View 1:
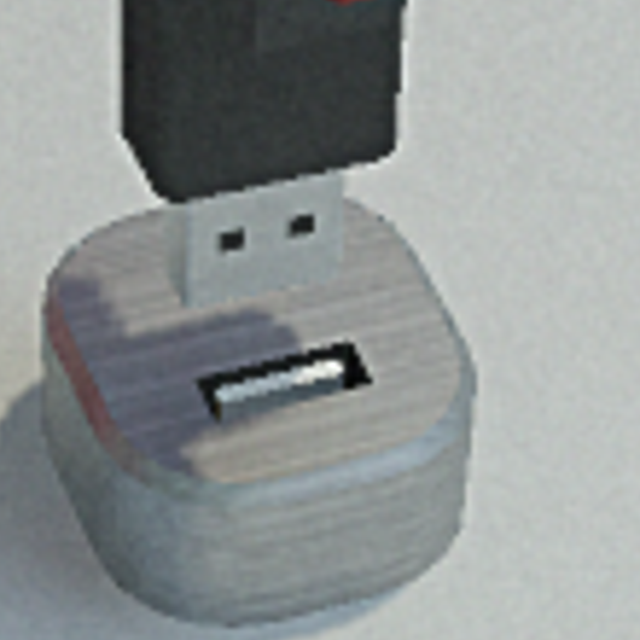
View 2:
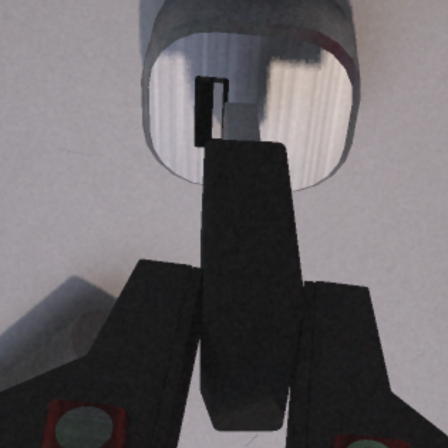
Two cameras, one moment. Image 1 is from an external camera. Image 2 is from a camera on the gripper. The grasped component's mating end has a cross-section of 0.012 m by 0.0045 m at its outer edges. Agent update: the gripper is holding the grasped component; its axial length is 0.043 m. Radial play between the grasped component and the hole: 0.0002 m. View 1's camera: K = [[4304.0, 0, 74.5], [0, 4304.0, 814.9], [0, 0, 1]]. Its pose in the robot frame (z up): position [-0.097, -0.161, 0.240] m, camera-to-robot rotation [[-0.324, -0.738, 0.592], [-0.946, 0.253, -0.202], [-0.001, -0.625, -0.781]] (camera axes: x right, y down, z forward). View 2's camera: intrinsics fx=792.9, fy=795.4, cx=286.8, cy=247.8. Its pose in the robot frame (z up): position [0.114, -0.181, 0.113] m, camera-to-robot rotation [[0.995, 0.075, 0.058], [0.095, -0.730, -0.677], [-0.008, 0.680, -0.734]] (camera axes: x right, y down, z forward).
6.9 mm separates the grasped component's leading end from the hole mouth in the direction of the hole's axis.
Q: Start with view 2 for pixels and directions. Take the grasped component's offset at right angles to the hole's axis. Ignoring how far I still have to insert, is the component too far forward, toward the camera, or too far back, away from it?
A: It's too far forward.
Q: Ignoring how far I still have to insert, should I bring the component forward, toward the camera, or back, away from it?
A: I should bring it back.
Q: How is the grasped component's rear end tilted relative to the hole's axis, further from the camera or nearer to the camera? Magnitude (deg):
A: 1° further
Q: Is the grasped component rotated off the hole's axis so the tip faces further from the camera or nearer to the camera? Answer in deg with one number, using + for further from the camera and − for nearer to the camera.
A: -1
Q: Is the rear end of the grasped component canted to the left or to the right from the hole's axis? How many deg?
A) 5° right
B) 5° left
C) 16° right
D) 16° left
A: A
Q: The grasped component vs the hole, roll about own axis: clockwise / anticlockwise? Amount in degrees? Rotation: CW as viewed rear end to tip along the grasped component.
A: 1° clockwise
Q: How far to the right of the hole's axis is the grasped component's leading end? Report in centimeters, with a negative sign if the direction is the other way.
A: 0.4
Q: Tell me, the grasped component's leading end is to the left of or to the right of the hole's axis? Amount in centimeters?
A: 0.4 cm right
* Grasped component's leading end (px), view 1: (253, 276)
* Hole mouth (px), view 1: (284, 381)
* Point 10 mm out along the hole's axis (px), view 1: (289, 282)
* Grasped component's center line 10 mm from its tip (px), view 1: (256, 166)
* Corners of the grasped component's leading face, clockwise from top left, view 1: (165, 275), (320, 241), (342, 278), (185, 312)
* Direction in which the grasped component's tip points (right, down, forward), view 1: [0.01, 0.69, 0.72]
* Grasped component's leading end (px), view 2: (238, 138)
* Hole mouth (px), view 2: (210, 113)
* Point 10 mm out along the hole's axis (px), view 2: (205, 154)
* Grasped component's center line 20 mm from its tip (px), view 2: (243, 237)
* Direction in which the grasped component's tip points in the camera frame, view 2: [-0.08, -0.70, 0.71]
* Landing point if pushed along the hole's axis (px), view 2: (240, 110)
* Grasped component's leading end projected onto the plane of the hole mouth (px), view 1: (250, 344)
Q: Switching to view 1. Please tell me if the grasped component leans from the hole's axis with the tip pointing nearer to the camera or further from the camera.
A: Nearer
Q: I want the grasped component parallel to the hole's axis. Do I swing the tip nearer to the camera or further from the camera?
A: Further
